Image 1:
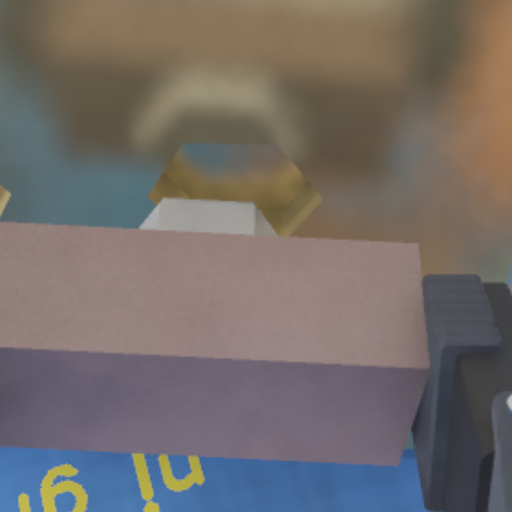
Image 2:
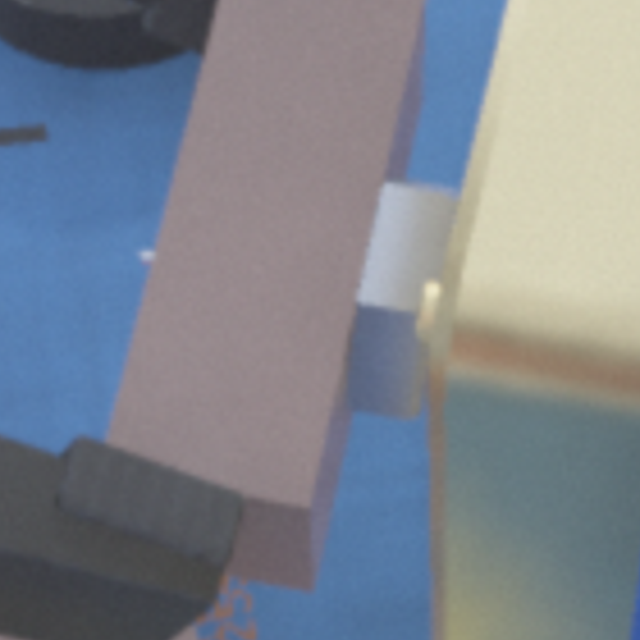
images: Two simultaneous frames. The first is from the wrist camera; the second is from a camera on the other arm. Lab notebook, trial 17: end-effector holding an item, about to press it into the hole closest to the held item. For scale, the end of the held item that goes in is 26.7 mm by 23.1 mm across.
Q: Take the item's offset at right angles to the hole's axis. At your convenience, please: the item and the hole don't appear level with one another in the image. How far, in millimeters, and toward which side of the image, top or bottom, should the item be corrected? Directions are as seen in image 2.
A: Toward the bottom, 2.5 mm

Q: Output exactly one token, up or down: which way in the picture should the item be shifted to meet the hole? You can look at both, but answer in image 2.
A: down

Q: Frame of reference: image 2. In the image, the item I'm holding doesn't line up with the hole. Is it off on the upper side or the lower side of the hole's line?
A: upper

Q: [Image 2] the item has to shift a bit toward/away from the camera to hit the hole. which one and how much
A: toward, 2.5 mm

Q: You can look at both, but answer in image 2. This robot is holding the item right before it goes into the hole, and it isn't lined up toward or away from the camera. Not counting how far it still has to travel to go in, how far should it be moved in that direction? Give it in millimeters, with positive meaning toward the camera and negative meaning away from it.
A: +2.5 mm

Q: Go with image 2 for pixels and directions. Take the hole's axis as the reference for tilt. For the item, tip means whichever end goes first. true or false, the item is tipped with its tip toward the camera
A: false

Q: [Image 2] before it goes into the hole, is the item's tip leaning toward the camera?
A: no

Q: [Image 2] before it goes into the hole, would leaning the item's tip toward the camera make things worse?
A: no
